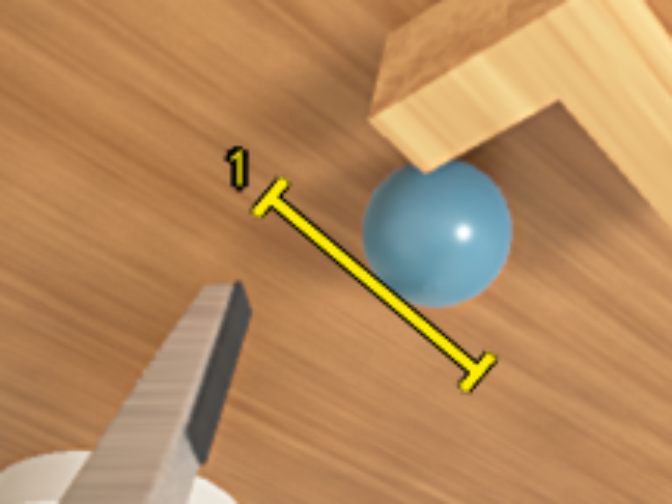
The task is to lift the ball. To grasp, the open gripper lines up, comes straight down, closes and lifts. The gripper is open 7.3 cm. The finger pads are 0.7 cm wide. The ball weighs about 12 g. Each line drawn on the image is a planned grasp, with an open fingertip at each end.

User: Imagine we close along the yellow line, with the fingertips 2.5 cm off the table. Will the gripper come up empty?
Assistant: Yes.
